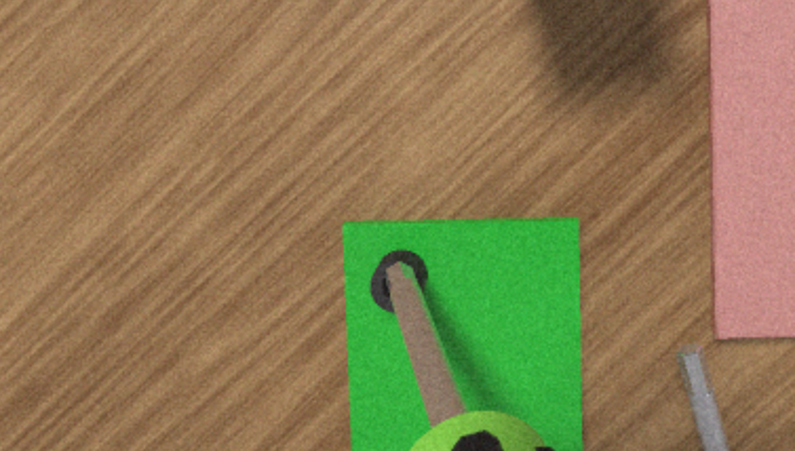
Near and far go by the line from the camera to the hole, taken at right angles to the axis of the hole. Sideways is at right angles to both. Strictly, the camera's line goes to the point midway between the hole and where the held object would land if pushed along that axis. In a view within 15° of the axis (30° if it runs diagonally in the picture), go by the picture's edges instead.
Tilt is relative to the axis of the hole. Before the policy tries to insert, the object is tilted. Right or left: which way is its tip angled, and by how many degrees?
Left, 16 degrees
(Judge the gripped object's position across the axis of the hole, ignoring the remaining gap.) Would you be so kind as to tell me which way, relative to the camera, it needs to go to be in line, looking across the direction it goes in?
Away from the camera
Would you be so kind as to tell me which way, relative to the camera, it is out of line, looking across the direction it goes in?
Toward the camera
